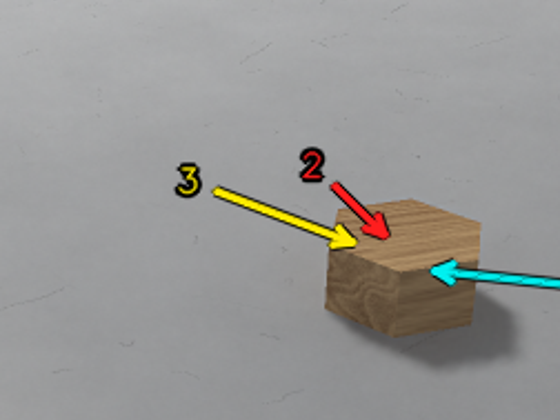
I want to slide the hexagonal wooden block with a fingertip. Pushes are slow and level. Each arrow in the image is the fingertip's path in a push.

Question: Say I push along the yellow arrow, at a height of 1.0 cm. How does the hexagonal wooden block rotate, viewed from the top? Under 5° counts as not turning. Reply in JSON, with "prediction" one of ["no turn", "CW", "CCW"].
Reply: {"prediction": "no turn"}
